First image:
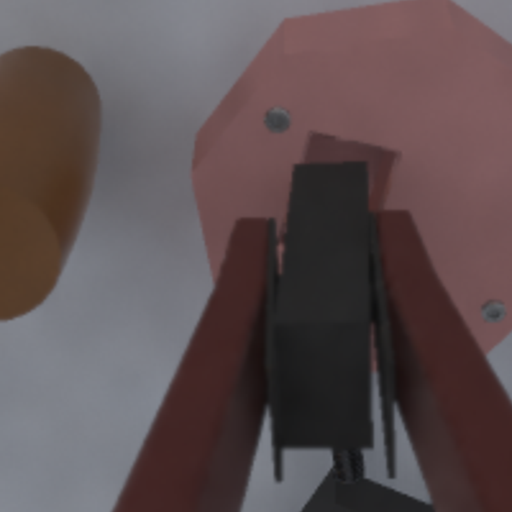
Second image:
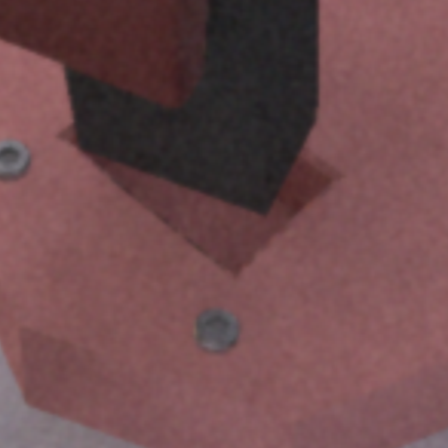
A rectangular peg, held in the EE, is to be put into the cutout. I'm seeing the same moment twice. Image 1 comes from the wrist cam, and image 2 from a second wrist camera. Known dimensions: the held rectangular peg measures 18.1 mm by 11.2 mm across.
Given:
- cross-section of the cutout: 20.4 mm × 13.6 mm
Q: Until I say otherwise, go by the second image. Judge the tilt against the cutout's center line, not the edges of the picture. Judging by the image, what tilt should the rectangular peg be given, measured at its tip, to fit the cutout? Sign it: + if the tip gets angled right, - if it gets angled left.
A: -5°
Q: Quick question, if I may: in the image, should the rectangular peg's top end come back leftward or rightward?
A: It should come back 5° rightward.
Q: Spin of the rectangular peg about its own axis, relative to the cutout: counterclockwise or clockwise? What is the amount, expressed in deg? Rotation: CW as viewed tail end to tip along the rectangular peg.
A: 17° counterclockwise
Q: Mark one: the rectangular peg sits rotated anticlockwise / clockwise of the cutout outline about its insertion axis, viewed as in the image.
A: anticlockwise
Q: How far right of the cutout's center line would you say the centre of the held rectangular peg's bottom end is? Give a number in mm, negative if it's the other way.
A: -0.3
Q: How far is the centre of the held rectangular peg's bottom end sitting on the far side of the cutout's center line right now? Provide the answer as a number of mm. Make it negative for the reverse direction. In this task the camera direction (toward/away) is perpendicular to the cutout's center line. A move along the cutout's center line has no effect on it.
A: -0.8
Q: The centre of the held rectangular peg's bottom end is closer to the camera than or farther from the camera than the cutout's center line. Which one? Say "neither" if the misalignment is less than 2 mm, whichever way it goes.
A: neither
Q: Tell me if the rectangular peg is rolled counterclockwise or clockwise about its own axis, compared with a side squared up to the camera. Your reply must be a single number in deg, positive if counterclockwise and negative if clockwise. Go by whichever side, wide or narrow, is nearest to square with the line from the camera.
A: -29
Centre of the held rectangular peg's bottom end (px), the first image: [332, 216]
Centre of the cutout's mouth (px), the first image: [337, 201]
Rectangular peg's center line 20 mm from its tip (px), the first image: [329, 276]
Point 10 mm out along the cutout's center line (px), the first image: [339, 233]
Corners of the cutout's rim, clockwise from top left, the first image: [311, 135], [397, 154], [360, 263], [279, 246]
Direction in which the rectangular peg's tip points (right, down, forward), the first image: [0.12, -0.46, 0.88]
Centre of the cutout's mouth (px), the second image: [199, 156]
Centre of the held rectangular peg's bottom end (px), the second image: [198, 133]
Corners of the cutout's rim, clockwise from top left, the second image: [67, 135], [168, 51], [334, 176], [233, 268]
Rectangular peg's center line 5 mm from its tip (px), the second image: [195, 99]
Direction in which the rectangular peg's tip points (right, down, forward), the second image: [0.08, 0.53, 0.85]
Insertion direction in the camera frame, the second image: [-0.01, 0.54, 0.84]
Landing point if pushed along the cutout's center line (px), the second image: [196, 162]
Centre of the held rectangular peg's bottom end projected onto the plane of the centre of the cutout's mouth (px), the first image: [331, 202]
